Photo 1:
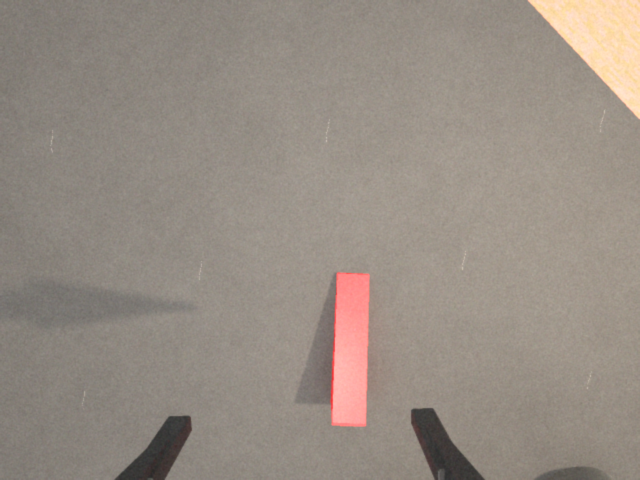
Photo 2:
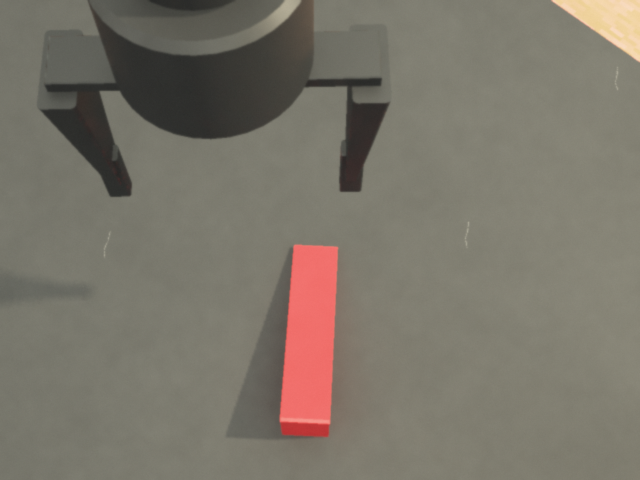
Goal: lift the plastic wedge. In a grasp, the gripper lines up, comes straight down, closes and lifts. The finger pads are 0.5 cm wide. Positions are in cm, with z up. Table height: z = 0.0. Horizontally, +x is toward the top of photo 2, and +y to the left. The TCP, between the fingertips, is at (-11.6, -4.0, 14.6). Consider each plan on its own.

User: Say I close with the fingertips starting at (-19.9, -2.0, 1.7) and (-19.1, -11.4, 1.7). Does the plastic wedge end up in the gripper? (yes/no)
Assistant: yes

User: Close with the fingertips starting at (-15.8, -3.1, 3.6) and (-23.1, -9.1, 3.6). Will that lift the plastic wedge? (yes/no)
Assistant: no

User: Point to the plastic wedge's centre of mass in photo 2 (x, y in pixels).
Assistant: (309, 358)

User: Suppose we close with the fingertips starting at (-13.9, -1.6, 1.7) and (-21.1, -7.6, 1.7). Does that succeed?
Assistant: No.

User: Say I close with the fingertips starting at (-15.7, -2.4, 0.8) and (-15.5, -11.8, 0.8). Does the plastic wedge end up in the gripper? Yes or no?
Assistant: Yes

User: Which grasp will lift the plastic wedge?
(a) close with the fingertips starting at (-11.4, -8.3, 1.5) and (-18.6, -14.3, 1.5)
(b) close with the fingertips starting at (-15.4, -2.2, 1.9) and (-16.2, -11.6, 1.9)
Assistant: (b)

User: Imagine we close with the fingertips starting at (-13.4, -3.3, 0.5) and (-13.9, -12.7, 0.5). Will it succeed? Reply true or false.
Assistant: true

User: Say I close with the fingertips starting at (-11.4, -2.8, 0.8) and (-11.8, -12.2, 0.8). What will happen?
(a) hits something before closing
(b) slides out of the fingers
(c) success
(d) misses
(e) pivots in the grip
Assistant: c

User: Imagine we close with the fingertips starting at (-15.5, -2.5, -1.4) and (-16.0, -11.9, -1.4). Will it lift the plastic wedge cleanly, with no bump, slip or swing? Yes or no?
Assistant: No

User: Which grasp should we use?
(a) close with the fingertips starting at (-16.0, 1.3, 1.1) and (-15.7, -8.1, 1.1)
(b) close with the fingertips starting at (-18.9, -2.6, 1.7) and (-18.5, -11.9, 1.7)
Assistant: (b)
